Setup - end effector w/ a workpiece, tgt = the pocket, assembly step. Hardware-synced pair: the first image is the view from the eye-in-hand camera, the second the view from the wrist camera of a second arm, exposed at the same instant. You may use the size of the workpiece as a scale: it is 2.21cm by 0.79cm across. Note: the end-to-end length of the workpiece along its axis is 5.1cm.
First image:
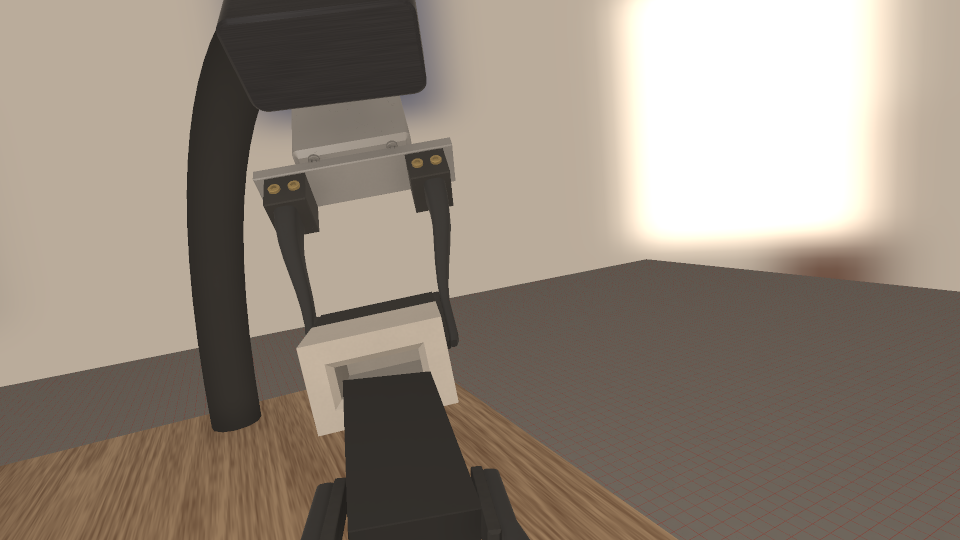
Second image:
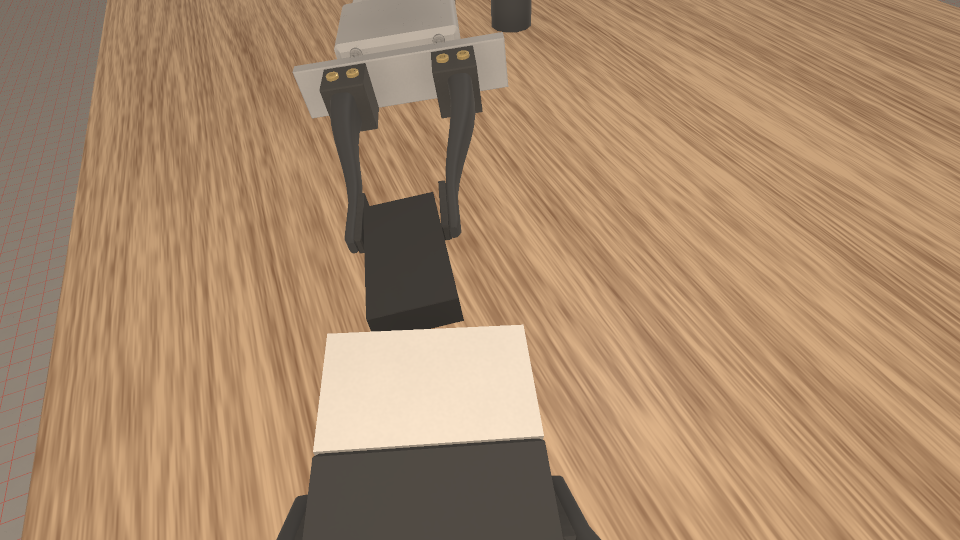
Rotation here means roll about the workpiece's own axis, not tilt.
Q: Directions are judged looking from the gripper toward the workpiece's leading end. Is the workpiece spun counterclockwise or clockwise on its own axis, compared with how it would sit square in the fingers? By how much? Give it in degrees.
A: 1° clockwise

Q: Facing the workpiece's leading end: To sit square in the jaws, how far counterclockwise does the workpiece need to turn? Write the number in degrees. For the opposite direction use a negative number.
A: -1
